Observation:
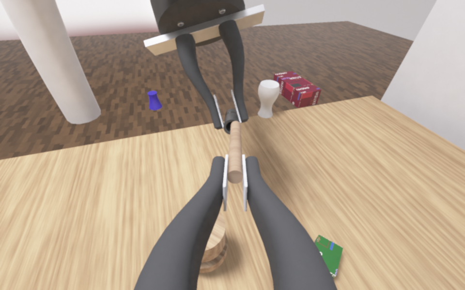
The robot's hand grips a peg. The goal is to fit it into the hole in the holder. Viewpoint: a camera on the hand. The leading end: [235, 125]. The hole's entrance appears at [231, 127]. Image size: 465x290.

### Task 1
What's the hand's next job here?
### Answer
Shift the peg 3.5 mm left and 4.3 mm farther from the camera. Then push it straight in.
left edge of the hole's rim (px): [226, 127]
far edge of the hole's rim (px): [231, 132]
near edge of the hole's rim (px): [231, 122]
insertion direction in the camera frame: [0.01, -0.42, 0.91]
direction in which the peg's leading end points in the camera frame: [0.02, -0.43, 0.90]
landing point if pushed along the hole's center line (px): [235, 122]
